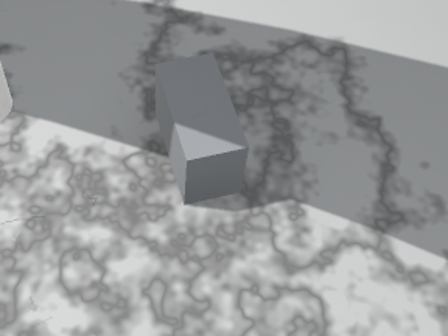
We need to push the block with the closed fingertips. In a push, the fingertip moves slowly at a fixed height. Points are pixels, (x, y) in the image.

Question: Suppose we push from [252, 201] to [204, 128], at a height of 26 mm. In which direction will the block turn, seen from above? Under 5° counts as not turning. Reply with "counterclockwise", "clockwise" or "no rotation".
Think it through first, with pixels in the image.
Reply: In the image, it goes mostly up.
The center of mass is at [198, 129]. Projected to the push's height, it's at [199, 112].
The push's line passes through the center of mass.
Pushing up, through the center of mass, slides it with almost no turn.
Answer: no rotation
